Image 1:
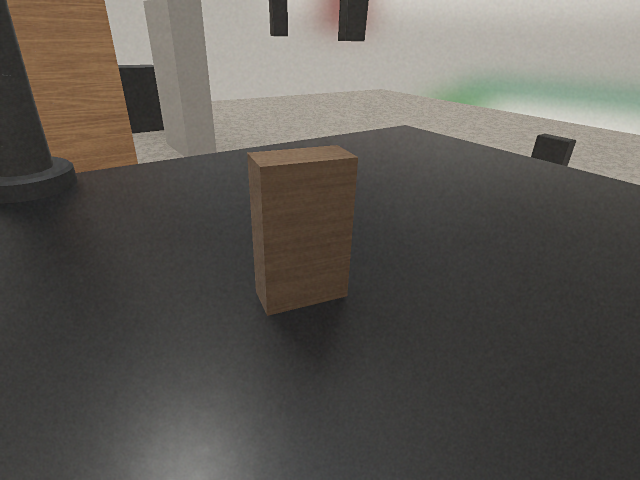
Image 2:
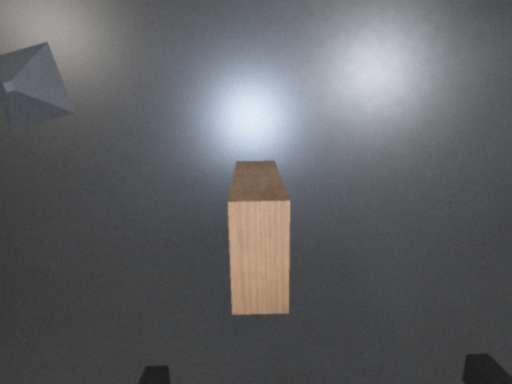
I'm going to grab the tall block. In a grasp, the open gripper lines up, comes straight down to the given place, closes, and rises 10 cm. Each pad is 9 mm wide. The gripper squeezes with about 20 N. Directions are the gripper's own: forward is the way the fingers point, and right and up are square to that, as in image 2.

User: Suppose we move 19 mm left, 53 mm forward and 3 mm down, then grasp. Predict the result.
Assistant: The fingers miss it, and close on air.

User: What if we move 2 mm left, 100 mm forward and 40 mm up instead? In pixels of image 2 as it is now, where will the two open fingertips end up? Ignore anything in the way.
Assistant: (199, 170) and (360, 165)

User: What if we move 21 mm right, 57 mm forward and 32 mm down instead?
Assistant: (247, 338) and (428, 331)

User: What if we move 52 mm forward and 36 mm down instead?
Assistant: (202, 353) and (387, 347)

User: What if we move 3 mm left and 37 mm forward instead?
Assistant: (183, 305) and (401, 297)

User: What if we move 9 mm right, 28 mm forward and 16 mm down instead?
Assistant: (213, 354) and (436, 345)

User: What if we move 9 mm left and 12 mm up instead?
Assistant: (133, 343) and (438, 331)
